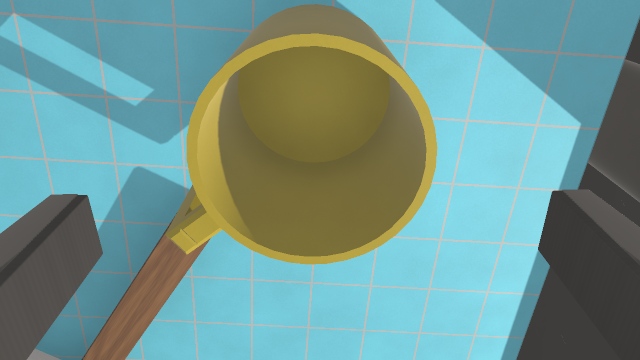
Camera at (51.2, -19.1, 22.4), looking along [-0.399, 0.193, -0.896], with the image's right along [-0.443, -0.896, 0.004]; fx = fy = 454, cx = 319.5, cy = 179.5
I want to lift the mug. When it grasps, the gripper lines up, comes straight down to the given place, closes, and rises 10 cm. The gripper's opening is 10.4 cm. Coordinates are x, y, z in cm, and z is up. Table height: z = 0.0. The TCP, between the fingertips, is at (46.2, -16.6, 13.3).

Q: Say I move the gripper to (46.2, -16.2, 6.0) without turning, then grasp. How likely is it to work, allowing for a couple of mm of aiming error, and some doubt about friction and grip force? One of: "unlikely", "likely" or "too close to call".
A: likely
